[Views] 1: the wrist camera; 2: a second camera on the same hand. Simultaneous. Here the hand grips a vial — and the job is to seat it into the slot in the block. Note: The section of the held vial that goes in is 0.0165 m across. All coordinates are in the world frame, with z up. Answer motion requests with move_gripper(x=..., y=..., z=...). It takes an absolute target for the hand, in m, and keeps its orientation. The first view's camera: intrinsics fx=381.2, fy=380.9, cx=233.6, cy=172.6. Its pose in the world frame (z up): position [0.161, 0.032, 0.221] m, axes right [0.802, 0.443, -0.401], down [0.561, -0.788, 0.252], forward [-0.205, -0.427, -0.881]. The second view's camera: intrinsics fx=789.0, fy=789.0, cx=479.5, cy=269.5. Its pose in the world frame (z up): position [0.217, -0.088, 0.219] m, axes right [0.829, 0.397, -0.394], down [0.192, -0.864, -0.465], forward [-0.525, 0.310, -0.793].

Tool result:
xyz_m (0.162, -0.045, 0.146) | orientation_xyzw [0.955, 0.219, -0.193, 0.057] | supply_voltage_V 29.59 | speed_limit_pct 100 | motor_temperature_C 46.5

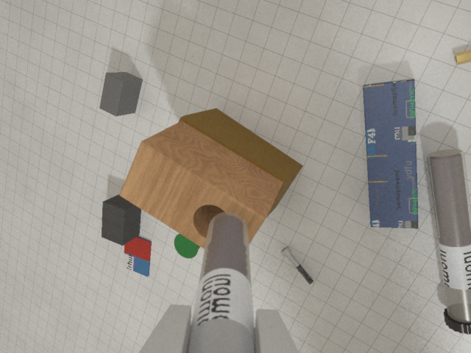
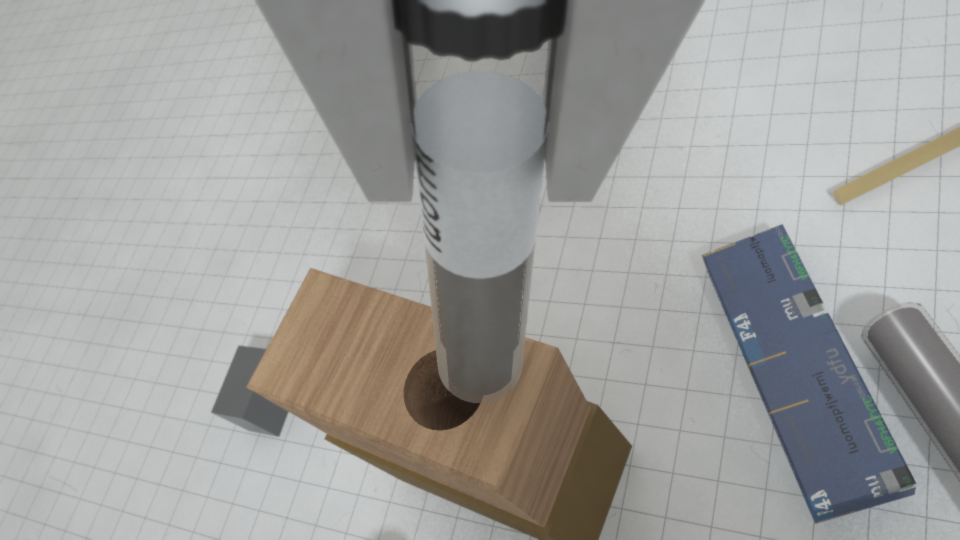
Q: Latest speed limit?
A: 100%
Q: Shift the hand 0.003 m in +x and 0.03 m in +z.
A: move_gripper(x=0.165, y=-0.045, z=0.176)
